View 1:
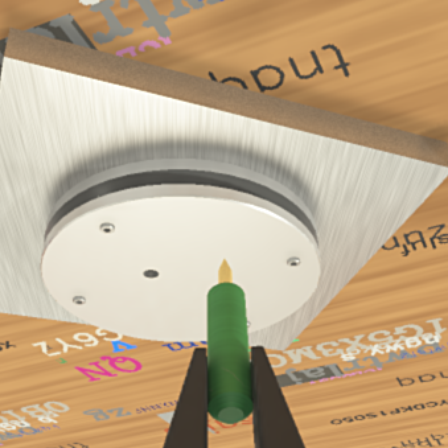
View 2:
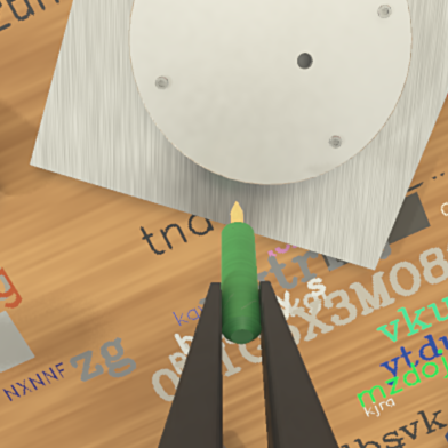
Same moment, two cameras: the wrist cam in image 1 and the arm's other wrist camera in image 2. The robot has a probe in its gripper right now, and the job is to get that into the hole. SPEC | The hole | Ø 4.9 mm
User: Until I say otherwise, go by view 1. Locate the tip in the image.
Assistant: (224, 259)
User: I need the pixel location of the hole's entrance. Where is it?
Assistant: (151, 273)
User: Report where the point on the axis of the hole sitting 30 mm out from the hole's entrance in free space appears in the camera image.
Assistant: (147, 364)
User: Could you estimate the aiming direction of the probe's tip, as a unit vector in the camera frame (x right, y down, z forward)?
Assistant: [-0.07, -0.59, 0.81]
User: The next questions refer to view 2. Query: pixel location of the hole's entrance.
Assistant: (304, 60)
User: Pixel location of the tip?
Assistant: (236, 202)
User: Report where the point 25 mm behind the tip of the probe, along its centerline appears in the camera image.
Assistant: (238, 260)
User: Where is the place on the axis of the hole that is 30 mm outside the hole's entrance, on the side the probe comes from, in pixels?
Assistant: (320, 68)
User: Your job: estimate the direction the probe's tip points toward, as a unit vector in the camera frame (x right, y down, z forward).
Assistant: [-0.07, -0.59, 0.81]
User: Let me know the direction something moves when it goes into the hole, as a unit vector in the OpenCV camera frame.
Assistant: [-0.09, -0.27, 0.96]
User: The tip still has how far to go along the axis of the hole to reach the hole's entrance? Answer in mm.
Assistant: 20 mm
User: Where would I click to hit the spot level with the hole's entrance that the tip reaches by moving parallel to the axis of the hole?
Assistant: (234, 184)
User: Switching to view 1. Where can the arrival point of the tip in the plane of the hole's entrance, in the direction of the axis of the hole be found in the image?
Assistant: (223, 196)
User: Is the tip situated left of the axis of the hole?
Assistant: No
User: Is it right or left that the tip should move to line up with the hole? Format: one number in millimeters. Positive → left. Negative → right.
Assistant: 20
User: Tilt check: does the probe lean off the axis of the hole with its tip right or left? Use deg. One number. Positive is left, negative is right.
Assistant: -0.6
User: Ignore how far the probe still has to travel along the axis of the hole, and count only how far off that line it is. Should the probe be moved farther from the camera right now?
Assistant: Yes
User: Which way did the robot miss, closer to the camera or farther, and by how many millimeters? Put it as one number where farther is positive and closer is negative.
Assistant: -39 mm
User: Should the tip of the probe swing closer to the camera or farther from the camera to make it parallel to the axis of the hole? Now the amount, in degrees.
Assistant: 20.4 deg closer
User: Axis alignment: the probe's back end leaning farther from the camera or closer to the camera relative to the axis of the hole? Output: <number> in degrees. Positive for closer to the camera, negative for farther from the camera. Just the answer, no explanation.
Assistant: 20.4
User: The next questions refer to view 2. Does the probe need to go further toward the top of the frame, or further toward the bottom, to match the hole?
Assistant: Further toward the top
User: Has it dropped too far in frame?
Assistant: Yes
